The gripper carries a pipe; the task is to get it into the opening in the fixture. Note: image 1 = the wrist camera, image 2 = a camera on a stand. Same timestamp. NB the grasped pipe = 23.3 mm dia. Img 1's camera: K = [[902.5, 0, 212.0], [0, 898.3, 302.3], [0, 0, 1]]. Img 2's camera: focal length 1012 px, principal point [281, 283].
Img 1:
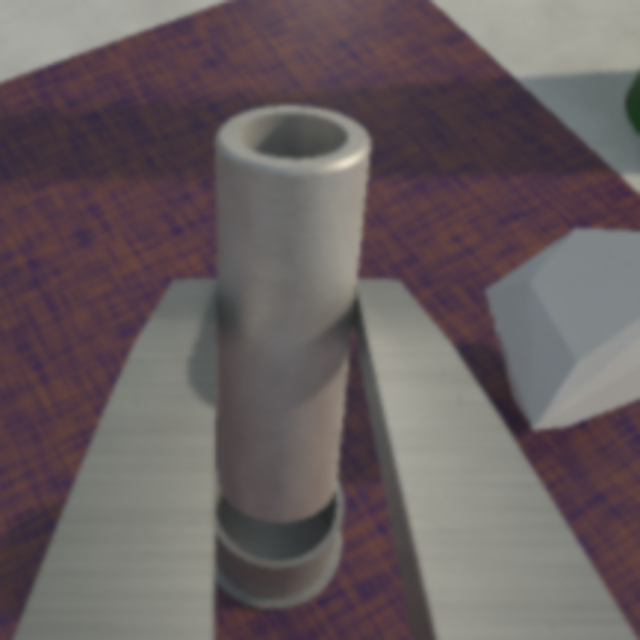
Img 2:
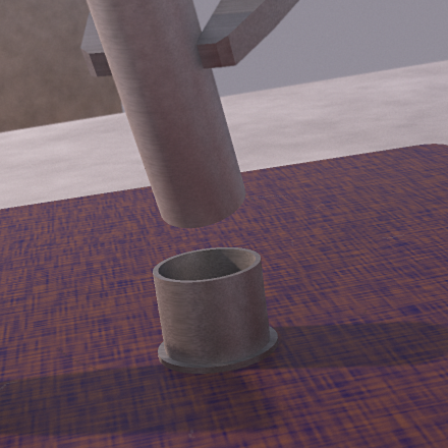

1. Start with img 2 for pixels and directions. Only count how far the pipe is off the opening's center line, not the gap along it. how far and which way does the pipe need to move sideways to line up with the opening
1 mm left
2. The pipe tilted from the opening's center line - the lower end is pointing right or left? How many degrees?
Right, 8.0 degrees
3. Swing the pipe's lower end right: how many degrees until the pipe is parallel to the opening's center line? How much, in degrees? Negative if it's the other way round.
-8.0
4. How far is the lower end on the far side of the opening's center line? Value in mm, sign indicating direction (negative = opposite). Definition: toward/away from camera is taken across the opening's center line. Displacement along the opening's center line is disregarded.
1
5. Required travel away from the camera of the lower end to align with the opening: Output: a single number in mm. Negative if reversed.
-1
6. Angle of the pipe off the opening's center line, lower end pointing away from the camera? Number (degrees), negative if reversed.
19.3
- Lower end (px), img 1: [276, 477]
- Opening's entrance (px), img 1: [275, 500]
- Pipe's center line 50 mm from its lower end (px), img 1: [286, 264]
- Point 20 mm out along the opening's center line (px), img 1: [280, 462]
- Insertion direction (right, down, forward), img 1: [0.01, 0.56, 0.83]
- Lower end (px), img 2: [202, 201]
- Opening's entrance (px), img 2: [206, 264]
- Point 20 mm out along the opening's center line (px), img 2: [196, 191]
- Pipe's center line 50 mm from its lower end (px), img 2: [148, 27]
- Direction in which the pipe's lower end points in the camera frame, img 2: [0.20, 0.76, 0.62]
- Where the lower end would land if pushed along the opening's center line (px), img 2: [211, 261]
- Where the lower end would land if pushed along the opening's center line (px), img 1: [273, 508]
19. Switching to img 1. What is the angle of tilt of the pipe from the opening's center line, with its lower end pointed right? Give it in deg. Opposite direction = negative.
3.0
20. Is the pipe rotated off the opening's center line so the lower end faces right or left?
Right
